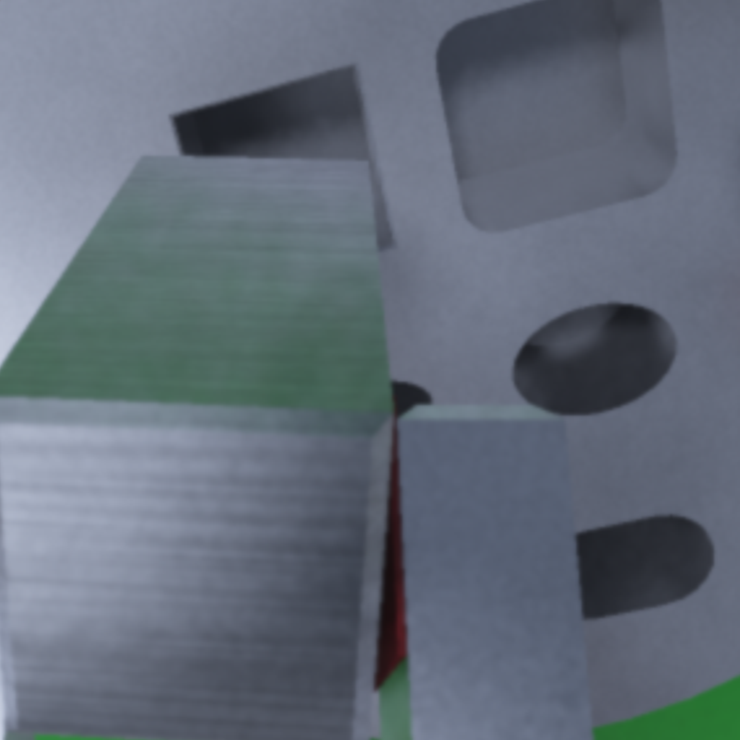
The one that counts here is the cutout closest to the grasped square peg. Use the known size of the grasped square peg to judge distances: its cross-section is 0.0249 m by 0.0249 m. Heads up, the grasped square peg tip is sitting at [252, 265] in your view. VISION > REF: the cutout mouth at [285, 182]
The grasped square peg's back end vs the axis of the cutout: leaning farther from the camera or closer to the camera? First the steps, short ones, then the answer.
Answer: If it were straight, the grasped square peg would be seen about 19° from end-on
It's seen about 16° from end-on
Its back end leans 19 - 16 = 3° closer to the camera, so its tip points farther from the camera
=> Closer
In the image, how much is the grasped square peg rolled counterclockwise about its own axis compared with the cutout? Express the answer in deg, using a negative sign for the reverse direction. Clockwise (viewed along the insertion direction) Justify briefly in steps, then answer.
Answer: Across its tip, its midline runs from [155, 262] to [351, 268]
Matched to the cutout, that would run from [159, 288] to [348, 242]
So it's rolled about 16° clockwise
=> -16
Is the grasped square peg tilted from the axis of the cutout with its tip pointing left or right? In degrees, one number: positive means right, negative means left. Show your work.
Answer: Tip at [252, 265]
50 mm back along its center line: [215, 439]
If it were straight, that would be at [252, 471]
The difference has a component of 34.7 px left
At about 12.41 px/mm, that's 34.7 / 12.41 = 2.8 mm
Its back end leans asin(2.8 / 50) = 3° that way, so its tip points right
=> +3
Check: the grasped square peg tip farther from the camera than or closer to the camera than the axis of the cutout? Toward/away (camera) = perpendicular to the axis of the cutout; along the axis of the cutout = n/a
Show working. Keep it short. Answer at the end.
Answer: Tip at [252, 265], cutout at [285, 182]
Gap along the axis ≈ 37.1 mm
Pushed straight in, it lands at [253, 177]
Its miss has a component of 7.2 px closer to the camera
Scale that way ≈ 7.07 px/mm
Offset = 7.2 / 7.07 = 1.0 mm
=> Closer
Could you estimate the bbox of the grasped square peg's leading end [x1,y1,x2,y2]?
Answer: [154, 164, 356, 361]
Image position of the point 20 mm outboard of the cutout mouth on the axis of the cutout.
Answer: [289, 226]
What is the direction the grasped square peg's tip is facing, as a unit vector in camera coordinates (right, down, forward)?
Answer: [0.09, -0.44, 0.89]
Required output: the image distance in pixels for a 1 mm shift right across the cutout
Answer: 7.2
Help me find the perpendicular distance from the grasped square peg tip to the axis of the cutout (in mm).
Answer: 4.6 mm
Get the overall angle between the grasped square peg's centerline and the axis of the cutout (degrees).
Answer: 5 degrees
